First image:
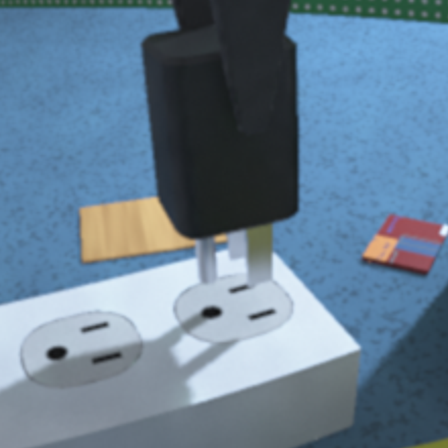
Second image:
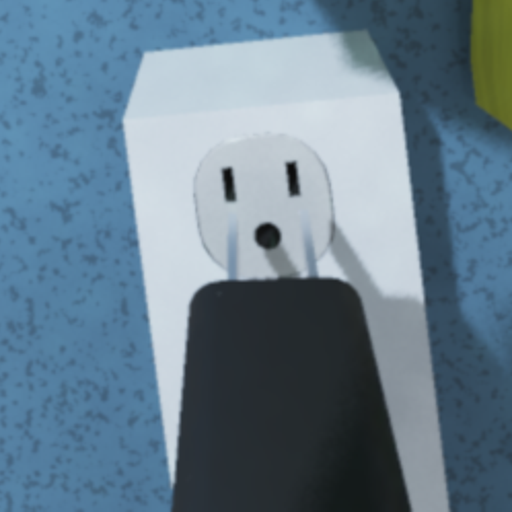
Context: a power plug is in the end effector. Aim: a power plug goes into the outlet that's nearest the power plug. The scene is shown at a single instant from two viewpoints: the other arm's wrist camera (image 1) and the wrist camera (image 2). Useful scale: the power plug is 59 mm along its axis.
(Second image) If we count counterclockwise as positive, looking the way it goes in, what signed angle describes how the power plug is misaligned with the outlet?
-3°
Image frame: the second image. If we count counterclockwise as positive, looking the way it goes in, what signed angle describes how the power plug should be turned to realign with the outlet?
3°
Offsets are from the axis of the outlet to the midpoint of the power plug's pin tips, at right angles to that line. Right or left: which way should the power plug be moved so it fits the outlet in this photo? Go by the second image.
left
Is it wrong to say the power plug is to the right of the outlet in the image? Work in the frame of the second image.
No
